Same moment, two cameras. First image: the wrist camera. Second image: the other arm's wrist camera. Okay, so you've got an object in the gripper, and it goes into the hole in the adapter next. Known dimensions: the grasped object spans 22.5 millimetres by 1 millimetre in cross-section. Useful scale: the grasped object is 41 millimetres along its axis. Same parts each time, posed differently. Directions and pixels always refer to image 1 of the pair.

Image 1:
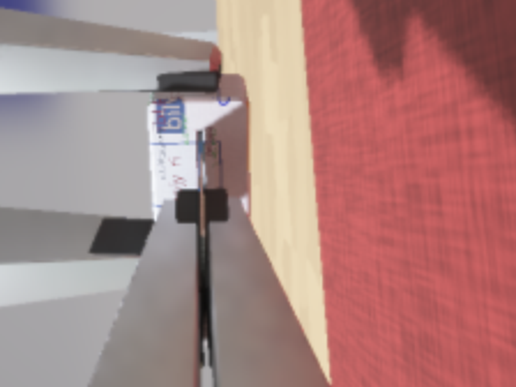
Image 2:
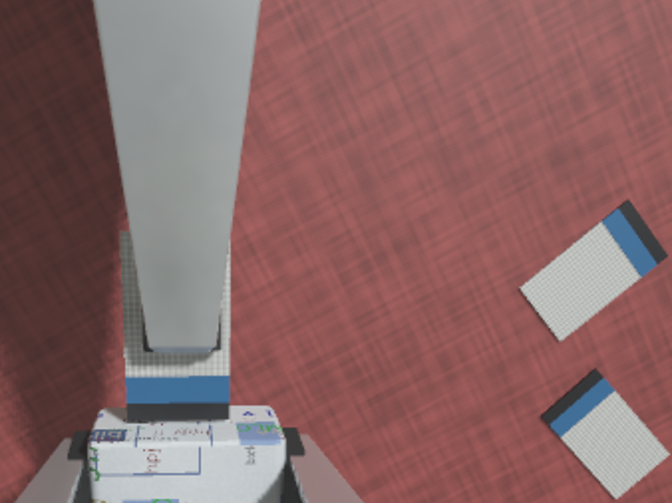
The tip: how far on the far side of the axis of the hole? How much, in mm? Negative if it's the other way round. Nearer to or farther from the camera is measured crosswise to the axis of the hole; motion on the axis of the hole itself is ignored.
0
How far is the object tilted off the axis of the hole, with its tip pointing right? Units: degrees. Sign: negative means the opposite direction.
0
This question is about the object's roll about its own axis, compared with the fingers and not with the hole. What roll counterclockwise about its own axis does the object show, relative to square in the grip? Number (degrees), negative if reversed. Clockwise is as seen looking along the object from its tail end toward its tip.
0
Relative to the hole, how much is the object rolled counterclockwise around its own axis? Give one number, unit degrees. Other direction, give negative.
0

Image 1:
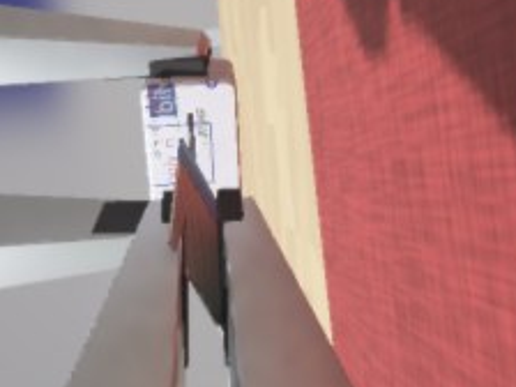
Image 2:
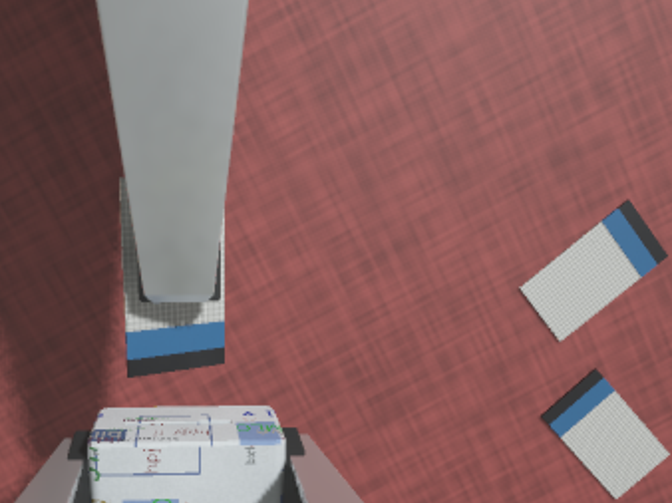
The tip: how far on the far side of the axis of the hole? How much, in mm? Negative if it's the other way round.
0
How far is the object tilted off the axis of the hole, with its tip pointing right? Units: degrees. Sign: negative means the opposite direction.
+2
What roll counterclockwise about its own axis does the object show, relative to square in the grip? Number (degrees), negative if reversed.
+24
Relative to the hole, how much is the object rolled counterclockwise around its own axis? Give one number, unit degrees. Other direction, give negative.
+22

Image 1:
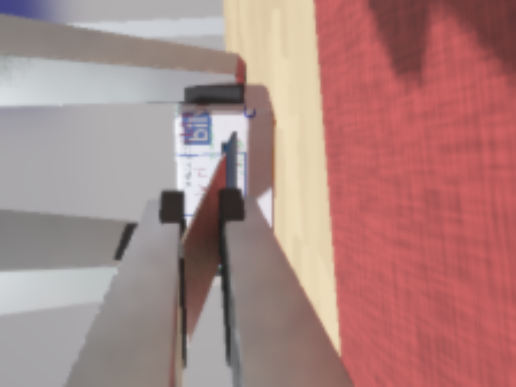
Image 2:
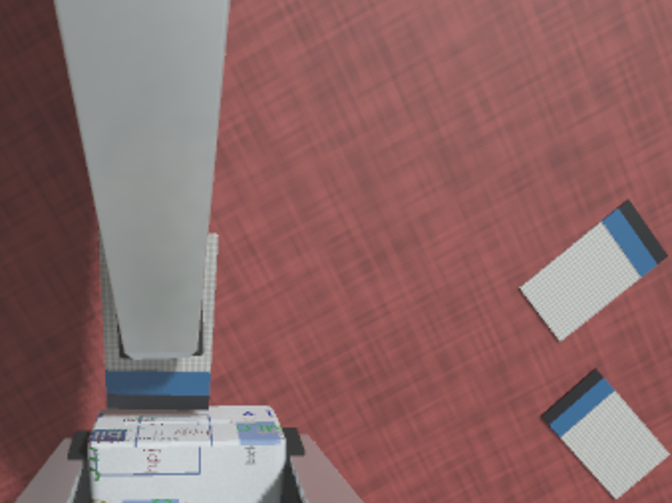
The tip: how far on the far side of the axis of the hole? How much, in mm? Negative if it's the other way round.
-4
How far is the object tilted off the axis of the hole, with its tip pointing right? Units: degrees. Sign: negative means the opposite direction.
+16
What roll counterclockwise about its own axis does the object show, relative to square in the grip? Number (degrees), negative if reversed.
0
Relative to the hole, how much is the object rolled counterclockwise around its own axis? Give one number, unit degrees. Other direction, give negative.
0

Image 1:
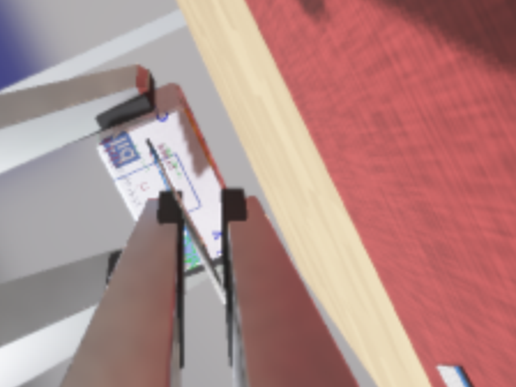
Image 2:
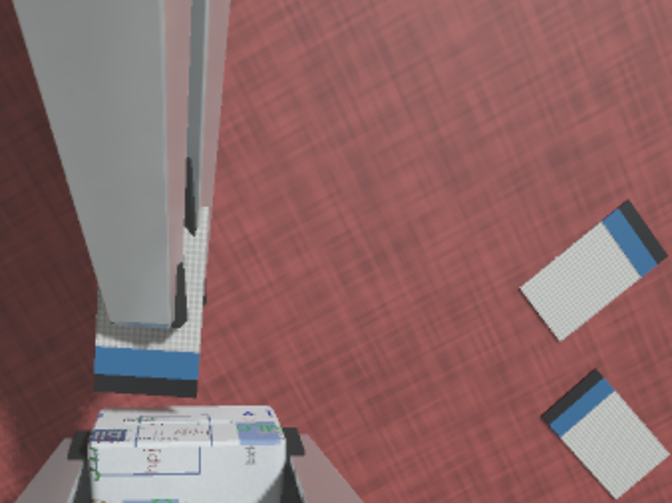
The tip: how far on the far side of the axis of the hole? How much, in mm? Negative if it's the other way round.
-7
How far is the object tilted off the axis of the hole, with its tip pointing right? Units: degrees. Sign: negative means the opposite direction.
-9
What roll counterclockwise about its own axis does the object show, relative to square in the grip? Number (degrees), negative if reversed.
+18
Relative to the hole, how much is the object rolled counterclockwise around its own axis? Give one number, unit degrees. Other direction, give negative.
-3
